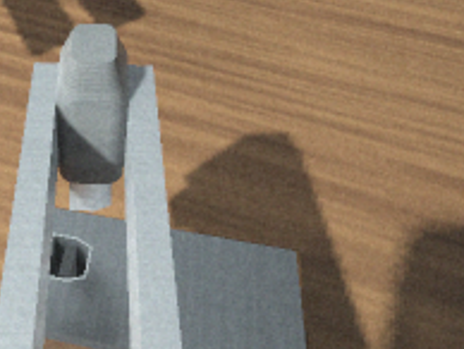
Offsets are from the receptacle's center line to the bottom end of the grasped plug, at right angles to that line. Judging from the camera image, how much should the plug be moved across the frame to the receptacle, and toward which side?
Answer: 4.3 mm toward the left
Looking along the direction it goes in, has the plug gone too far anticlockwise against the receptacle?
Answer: Yes
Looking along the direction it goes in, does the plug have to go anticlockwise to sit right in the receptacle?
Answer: No
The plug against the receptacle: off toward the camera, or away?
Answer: away
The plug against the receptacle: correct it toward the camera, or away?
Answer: toward the camera
